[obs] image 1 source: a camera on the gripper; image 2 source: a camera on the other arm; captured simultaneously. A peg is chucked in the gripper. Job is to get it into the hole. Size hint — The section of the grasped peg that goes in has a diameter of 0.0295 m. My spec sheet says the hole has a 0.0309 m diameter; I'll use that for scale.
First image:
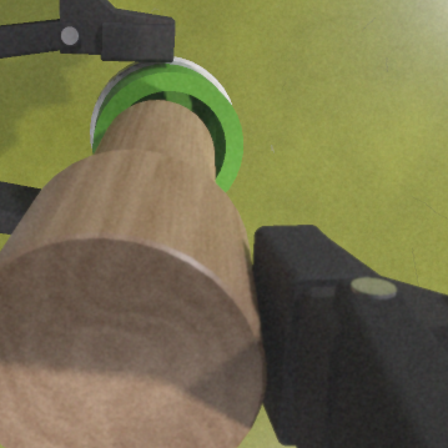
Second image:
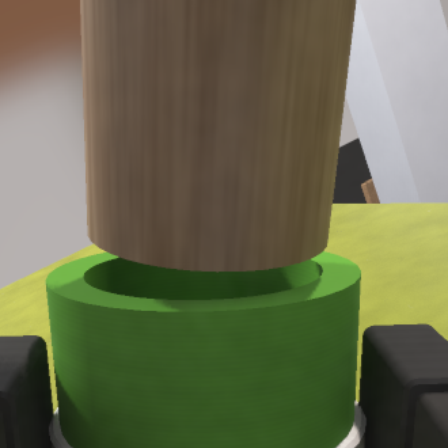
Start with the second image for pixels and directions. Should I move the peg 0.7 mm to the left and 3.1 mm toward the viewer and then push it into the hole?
Not yet. That move goes the wrong way. Swing the peg's rear end 4° to the left and 7° away from the viewer, pivoting on its leading end. Shift the peg 0.7 mm to the left and 3.1 mm away from the viewer. Then guide it straight in.
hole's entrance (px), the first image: (167, 149)
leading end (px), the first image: (157, 156)
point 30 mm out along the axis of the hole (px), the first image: (177, 181)
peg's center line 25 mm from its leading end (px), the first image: (149, 190)
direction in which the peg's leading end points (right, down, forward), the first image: [0.12, -0.42, 0.90]
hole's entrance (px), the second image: (202, 269)
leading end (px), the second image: (207, 232)
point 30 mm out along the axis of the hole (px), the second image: (196, 17)
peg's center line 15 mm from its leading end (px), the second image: (213, 104)
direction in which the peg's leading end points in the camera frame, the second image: [-0.04, 0.91, 0.42]
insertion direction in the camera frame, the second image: [0.03, 0.95, 0.31]
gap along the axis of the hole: 5.4 mm
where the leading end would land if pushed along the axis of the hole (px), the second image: (208, 274)
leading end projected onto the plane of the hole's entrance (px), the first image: (156, 152)
